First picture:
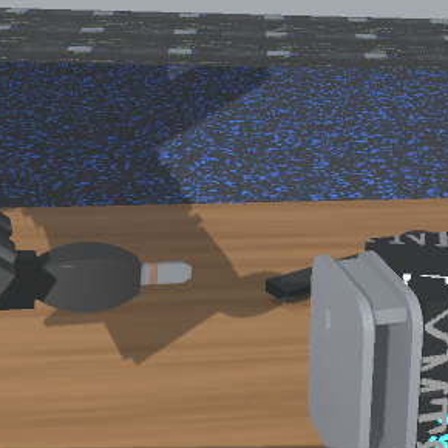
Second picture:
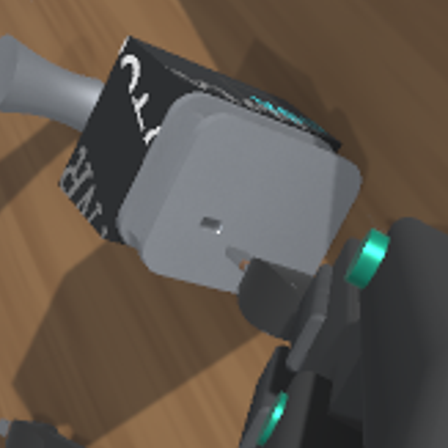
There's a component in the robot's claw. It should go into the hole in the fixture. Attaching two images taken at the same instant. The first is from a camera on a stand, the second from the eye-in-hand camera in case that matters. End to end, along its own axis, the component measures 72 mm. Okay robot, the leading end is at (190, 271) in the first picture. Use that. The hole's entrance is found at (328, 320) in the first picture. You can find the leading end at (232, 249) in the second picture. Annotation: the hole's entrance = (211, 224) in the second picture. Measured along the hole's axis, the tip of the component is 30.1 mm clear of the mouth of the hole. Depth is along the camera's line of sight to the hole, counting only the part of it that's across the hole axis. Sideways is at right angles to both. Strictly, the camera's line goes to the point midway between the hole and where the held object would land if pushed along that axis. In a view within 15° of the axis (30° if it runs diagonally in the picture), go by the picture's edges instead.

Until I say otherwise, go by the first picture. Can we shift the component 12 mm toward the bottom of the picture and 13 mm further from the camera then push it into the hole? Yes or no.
No. Tilt the component's back end 3° toward the bottom of the picture and 5° further from the camera, pivoting on its leading end. Then make that move, and push it straight in.
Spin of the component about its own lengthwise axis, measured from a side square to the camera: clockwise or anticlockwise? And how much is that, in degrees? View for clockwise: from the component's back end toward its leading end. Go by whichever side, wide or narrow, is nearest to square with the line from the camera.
Can't tell exactly from this view: somewhere between 31° clockwise and 4° anticlockwise. I'd look again from closer, or from another side.
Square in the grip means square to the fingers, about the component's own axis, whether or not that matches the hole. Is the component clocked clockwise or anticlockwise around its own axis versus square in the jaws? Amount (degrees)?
Can't tell exactly from this view: probably between 22° clockwise and 13° anticlockwise. I'd look again from closer, or from another side.
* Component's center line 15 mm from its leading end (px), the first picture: (110, 275)
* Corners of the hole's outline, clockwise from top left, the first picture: (327, 308), (330, 312), (329, 331), (326, 327)
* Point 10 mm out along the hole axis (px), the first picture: (281, 325)
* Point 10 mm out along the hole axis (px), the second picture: (236, 250)
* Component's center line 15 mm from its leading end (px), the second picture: (276, 291)
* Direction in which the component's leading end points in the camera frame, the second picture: [-0.52, -0.41, 0.75]
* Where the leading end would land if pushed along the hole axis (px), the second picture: (152, 168)
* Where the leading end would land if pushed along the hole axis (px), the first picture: (342, 256)
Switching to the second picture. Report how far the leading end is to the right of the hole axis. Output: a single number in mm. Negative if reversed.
0
